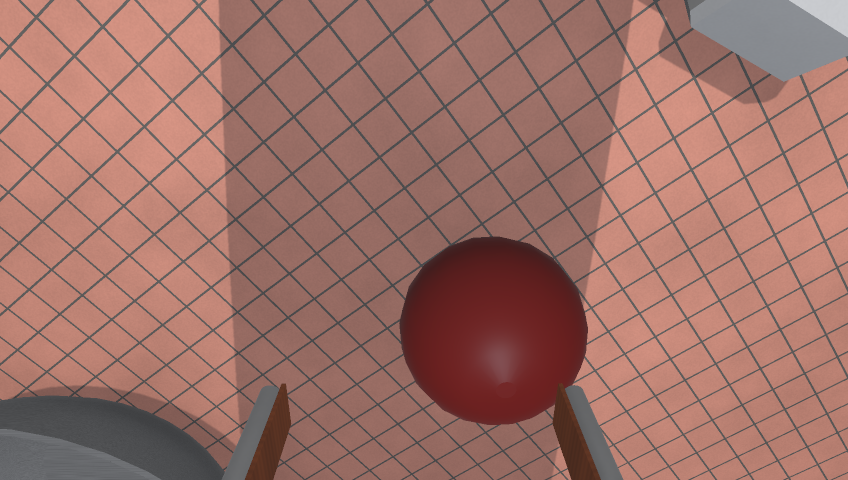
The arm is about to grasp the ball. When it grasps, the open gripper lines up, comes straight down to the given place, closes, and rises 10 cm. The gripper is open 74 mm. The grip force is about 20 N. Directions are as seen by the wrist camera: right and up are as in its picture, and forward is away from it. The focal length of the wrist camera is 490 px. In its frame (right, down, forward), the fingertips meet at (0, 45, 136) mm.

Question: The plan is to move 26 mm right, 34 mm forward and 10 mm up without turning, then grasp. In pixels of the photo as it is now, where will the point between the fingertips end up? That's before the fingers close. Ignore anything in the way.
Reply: (496, 342)

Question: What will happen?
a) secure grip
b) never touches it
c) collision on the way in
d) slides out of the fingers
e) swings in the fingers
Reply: a

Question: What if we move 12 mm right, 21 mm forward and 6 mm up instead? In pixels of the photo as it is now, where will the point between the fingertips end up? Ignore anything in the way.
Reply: (461, 364)

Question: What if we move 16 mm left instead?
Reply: (364, 403)

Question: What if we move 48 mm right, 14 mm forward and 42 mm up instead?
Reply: (577, 250)

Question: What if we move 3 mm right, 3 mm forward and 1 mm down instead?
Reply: (432, 404)
